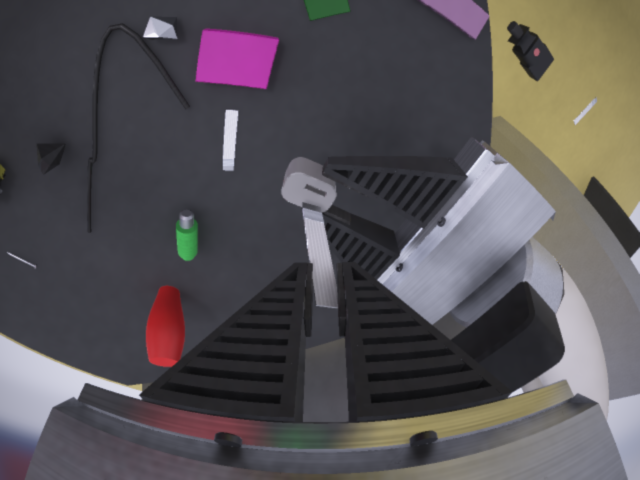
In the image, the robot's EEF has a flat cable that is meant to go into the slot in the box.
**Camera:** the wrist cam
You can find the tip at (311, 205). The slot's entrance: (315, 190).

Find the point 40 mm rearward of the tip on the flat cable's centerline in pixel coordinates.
(324, 283)
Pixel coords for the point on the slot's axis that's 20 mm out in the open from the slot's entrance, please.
(315, 218)
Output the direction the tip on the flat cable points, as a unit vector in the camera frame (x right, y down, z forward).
[-0.13, -0.72, 0.68]
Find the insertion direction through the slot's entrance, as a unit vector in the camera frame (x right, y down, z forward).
[0.00, -0.67, 0.74]
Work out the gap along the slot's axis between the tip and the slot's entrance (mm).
4.5 mm
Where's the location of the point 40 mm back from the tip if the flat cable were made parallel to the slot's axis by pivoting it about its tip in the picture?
(307, 277)
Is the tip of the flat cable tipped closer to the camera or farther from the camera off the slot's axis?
closer
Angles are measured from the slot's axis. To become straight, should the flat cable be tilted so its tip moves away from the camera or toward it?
It should be tilted so its tip moves away from the camera.
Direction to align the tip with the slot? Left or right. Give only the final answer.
right
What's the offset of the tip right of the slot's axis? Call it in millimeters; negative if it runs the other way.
-1.7
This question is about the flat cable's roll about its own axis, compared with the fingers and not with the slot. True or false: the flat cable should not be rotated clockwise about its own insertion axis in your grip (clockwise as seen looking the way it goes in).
True
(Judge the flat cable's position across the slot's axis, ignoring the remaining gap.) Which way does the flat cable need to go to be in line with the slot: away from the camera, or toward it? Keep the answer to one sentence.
It needs to go toward the camera.
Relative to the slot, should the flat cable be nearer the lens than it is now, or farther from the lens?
Nearer
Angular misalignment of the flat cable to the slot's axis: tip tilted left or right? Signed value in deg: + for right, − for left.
-8
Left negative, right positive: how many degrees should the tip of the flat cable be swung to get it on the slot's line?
8°
